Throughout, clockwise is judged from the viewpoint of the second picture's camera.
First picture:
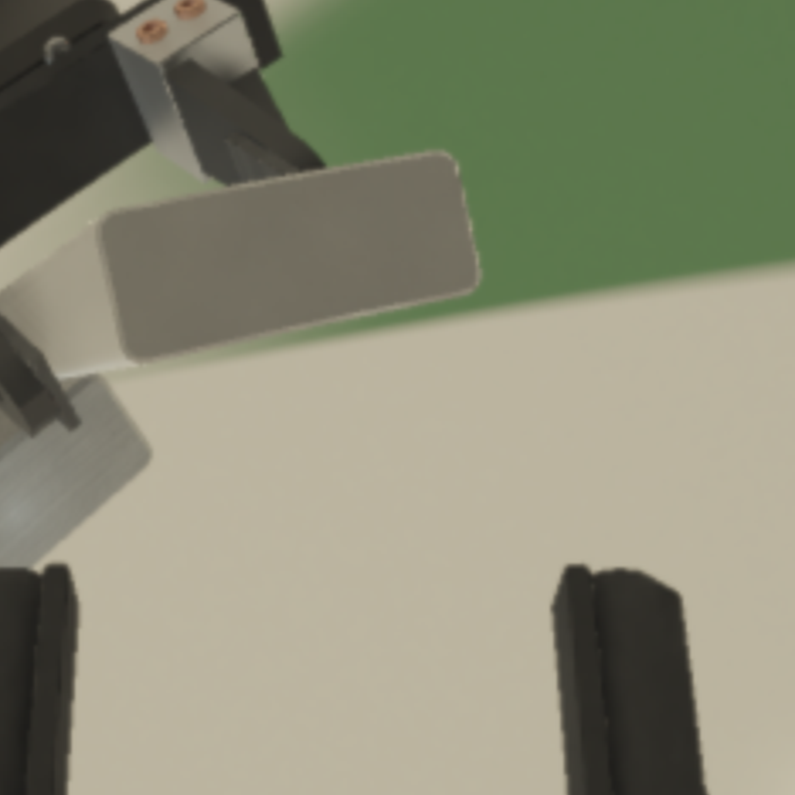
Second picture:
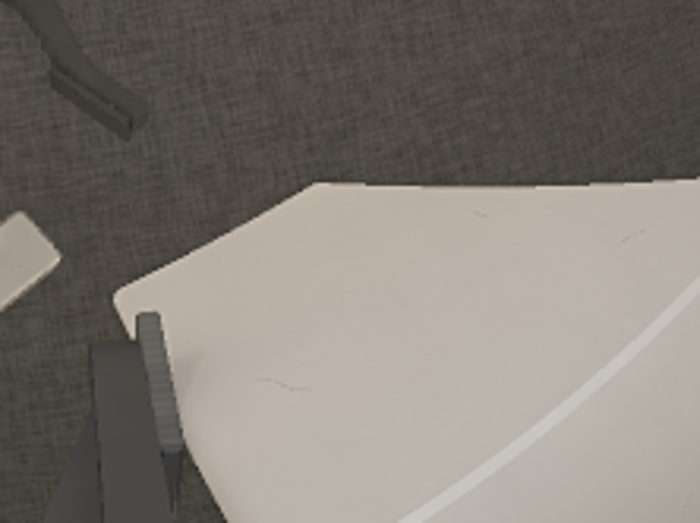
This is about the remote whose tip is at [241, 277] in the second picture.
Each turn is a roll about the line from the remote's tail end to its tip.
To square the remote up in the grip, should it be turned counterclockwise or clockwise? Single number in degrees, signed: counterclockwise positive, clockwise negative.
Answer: -23
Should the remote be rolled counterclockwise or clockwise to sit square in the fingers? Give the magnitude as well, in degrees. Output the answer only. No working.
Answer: Clockwise, 23 degrees
